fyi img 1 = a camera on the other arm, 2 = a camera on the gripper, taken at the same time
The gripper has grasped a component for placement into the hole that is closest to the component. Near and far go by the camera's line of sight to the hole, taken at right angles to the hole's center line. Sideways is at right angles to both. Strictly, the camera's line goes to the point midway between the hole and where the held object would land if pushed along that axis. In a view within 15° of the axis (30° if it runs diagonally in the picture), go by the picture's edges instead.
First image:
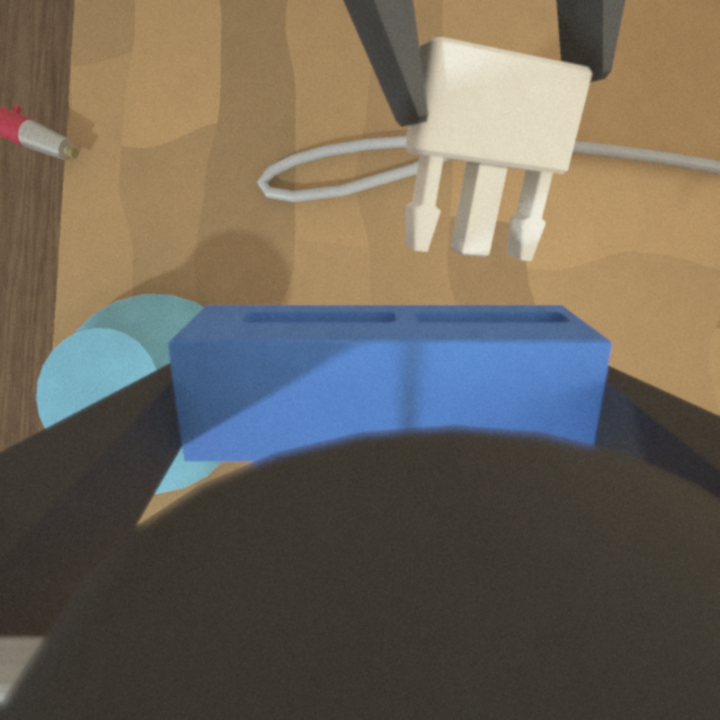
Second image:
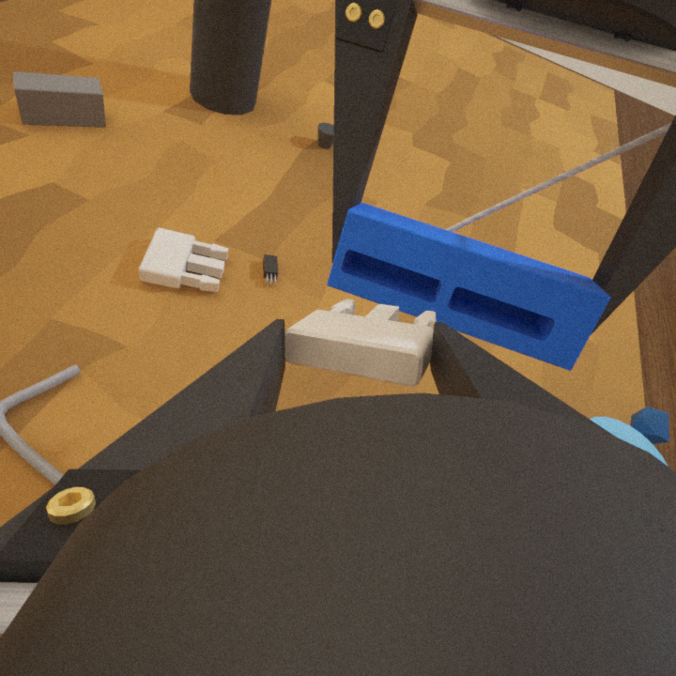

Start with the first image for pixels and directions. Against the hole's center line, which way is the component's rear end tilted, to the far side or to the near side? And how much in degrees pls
far side, 2°
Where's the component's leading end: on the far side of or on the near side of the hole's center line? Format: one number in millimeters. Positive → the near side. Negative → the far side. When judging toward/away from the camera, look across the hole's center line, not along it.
-8.9
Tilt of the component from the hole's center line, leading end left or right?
left
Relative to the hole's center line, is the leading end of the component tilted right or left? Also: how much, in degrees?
left, 7°
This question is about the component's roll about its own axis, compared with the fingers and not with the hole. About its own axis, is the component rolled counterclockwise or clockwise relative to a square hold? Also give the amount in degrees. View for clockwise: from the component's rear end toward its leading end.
clockwise, 2°
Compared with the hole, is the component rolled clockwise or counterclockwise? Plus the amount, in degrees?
counterclockwise, 14°
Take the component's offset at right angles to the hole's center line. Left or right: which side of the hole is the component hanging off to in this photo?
left
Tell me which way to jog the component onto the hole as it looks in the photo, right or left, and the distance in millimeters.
Right, 6.5 millimeters
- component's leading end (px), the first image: [468, 253]
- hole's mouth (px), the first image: [490, 316]
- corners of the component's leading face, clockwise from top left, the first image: [404, 244], [517, 255], [532, 261], [414, 250]
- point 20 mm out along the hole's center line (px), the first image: [497, 234]
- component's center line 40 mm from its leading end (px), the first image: [503, 79]
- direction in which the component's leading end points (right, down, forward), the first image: [-0.13, 0.93, 0.35]
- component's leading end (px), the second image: [388, 315]
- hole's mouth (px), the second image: [390, 276]
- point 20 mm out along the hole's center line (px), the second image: [383, 289]
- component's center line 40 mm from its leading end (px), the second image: [353, 352]
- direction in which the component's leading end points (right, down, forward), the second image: [0.34, -0.30, 0.89]
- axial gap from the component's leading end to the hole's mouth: 14.0 mm
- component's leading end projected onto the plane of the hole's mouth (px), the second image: [393, 304]
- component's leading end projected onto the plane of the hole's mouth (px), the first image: [465, 306]
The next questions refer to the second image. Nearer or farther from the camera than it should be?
farther
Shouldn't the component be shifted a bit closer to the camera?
Yes
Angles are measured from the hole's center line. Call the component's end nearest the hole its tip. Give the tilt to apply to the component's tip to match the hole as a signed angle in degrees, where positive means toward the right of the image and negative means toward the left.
-7°
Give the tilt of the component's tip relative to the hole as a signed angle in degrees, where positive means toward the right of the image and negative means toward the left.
+7°
